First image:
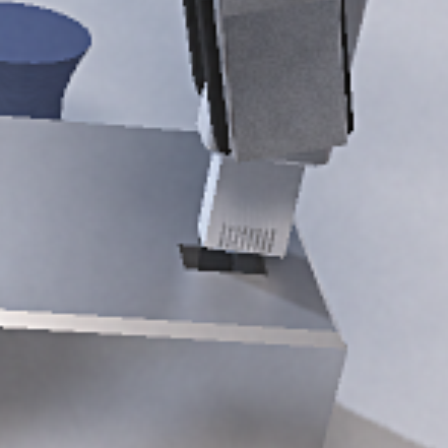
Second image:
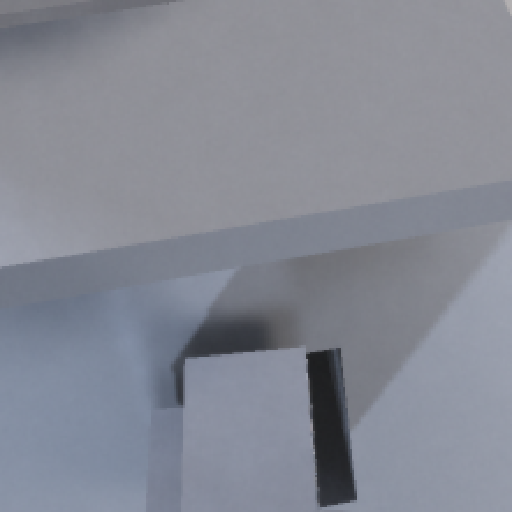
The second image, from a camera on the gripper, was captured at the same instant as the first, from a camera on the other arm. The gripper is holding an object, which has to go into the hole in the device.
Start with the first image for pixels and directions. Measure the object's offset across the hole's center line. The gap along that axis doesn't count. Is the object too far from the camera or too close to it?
Too far from the camera, by 3 mm.
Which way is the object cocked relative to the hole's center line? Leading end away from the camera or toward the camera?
Toward
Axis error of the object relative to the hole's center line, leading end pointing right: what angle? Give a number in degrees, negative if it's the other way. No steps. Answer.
-1
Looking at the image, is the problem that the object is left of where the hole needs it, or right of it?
It's right of it.
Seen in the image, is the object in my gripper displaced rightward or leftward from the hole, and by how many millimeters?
Rightward, 2 mm
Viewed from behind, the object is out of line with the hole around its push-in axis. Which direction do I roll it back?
Counterclockwise
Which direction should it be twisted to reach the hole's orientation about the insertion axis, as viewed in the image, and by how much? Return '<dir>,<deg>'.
counterclockwise,2
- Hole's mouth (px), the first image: [222, 259]
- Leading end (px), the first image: [240, 243]
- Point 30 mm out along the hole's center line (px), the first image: [261, 63]
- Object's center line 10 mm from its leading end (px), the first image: [254, 178]
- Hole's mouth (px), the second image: [290, 437]
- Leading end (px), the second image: [253, 431]
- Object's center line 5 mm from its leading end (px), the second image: [255, 495]
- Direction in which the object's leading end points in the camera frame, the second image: [-0.11, -0.42, 0.90]
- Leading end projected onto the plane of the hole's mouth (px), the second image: [250, 410]
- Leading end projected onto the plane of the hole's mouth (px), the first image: [238, 253]
